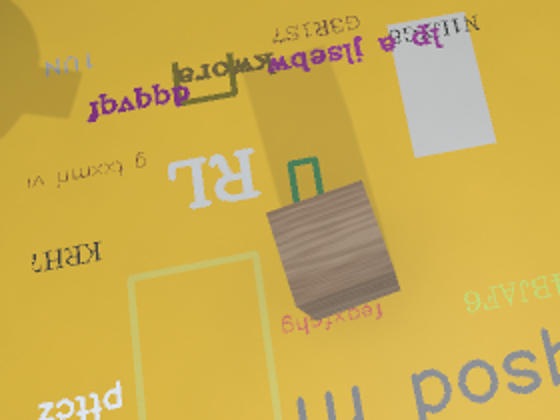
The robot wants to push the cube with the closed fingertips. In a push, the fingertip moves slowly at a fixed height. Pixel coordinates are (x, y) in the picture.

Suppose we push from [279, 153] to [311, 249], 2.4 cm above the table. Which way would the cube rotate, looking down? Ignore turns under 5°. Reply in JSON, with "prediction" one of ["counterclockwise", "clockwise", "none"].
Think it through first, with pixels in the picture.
In the picture, it goes mostly down.
The center of mass is at [337, 254]. Projected to the push's height, it's at [333, 246].
The push's line passes left of the center of mass.
Pushing down, left of the center of mass, turns it counterclockwise.
Answer: {"prediction": "counterclockwise"}
